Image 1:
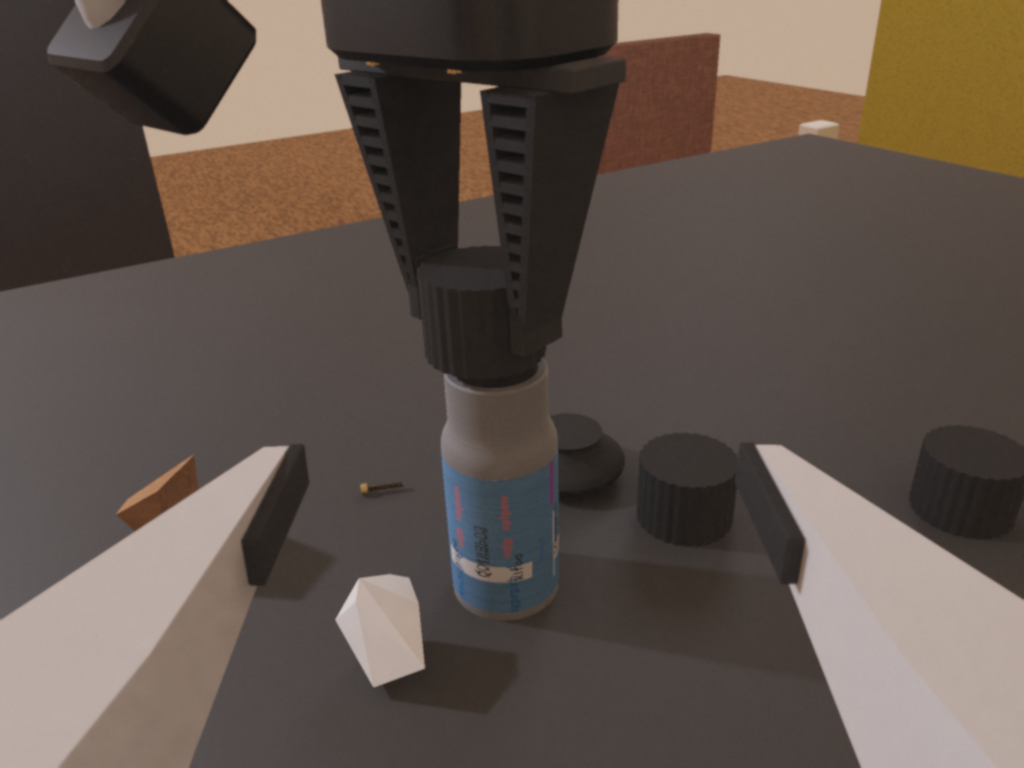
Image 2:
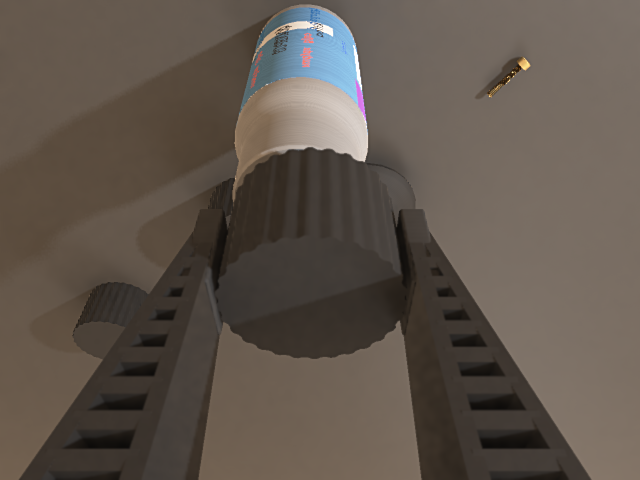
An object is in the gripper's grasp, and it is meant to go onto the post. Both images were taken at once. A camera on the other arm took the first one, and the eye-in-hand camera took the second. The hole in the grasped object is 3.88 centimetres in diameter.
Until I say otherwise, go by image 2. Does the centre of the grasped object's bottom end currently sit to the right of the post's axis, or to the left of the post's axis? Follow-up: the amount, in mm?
Right, 4 mm
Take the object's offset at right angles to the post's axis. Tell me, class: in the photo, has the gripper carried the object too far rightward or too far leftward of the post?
It has carried it too far rightward.
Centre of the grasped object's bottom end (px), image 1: (485, 350)
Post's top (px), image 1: (495, 367)
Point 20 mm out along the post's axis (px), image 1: (493, 316)
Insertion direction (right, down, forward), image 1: [0.03, 0.88, 0.48]
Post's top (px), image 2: (298, 203)
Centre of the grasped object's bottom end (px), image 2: (313, 215)
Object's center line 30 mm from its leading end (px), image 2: (311, 300)
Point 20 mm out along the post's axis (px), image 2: (295, 252)
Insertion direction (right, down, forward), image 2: [0.00, -0.69, 0.73]
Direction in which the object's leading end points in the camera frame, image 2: [0.00, -0.69, 0.73]
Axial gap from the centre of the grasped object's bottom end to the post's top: 6 mm
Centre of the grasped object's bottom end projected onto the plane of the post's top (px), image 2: (313, 202)
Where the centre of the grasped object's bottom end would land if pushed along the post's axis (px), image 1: (486, 364)
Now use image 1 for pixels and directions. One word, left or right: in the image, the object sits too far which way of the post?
left
